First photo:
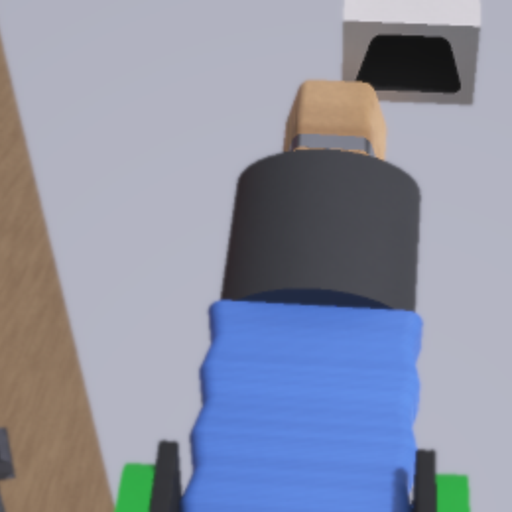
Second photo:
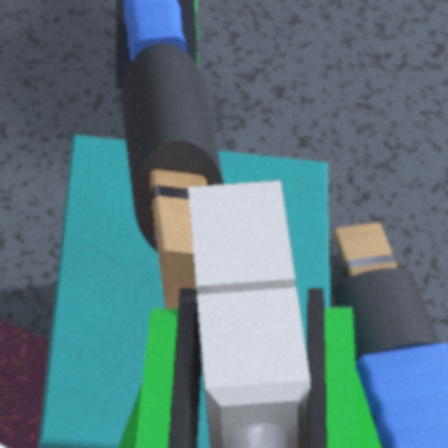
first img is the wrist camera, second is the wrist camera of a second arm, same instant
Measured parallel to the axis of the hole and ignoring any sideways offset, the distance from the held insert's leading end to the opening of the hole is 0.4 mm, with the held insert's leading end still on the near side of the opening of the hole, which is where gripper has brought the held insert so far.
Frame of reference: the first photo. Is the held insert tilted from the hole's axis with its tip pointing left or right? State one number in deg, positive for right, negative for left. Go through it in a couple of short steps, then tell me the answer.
Tip at (336, 104)
50 mm back along its center line: (305, 435)
If it were straight, that would be at (315, 418)
The difference has a component of 9.7 px left
At about 10.31 px/mm, that's 9.7 / 10.31 = 0.9 mm
Its back end leans asin(0.9 / 50) = 1° that way, so its tip points right
Answer: 1
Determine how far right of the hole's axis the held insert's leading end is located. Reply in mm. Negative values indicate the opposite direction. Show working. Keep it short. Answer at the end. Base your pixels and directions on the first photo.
Tip at (336, 104), hole at (409, 63)
Gap along the axis ≈ 0.4 mm
Pushed straight in, it lands at (337, 102)
Its miss has a component of 70.4 px left
Scale that way ≈ 8.75 px/mm
Offset = 70.4 / 8.75 = 8.0 mm
Answer: -8.0
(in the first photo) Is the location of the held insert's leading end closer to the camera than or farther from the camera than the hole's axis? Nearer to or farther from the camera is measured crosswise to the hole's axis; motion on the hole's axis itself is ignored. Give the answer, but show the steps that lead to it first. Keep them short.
The first photo: tip at (336, 104), hole at (409, 63)
The second photo: tip at (192, 282), hole at (236, 233)
Let g be the gap along the axis, d the offset away from the first photo's camera, and s the offset to the right in the first photo
s ≈ -8.0 mm
In the first photo it looks 4.7 mm out along the axis: 0.57 g + 0.82 d + 0.03 s = 4.7
In the second photo it looks -6.1 mm across the axis (right is positive): -1.0 d + 0.05 s = -6.1
Solving: g = 0.5 mm, d = 5.7 mm
Answer: farther
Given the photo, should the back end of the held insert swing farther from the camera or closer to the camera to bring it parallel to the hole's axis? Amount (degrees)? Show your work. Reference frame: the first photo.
Tip at (336, 104)
50 mm back along its center line: (305, 435)
If it were straight, that would be at (315, 418)
The difference has a component of 17.9 px farther from the camera
At about 7.08 px/mm, that's 17.9 / 7.08 = 2.5 mm
Its back end leans asin(2.5 / 50) = 3° that way, so its tip points closer to the camera
Answer: 3° closer
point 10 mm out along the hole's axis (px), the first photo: (408, 117)
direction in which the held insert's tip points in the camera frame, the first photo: [0.06, -0.80, 0.60]
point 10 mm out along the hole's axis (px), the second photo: (230, 177)
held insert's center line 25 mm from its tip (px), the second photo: (172, 153)
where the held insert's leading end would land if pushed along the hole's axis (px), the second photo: (192, 284)
